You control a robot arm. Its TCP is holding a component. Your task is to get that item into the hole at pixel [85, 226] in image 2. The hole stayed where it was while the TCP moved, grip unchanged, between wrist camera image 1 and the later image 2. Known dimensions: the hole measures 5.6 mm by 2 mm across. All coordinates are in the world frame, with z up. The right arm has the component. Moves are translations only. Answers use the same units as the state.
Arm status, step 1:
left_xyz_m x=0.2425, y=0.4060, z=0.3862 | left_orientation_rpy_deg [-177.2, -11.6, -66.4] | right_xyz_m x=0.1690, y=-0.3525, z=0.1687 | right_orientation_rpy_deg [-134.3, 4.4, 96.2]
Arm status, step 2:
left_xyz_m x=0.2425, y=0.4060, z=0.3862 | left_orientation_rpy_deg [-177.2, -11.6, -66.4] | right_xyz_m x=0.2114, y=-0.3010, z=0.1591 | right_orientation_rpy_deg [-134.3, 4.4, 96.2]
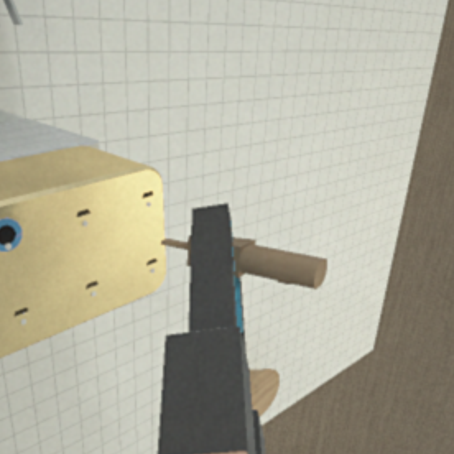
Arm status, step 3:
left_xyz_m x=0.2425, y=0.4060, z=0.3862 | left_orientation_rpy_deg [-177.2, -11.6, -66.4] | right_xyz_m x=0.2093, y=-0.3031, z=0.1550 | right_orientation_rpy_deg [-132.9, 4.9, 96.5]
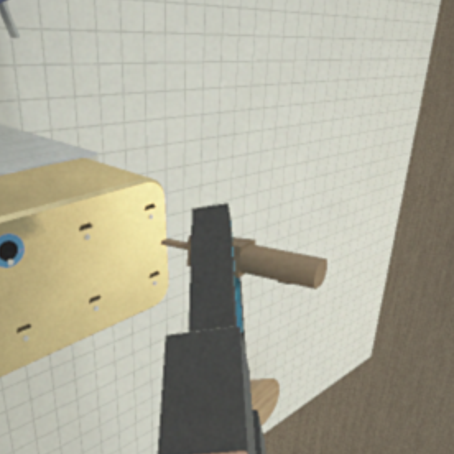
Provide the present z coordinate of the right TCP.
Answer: 0.1550
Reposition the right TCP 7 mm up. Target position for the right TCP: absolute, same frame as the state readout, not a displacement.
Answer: x=0.2093, y=-0.3031, z=0.1620
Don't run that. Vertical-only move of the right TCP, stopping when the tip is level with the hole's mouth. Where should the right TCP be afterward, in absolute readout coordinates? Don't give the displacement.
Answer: x=0.2093, y=-0.3031, z=0.1266
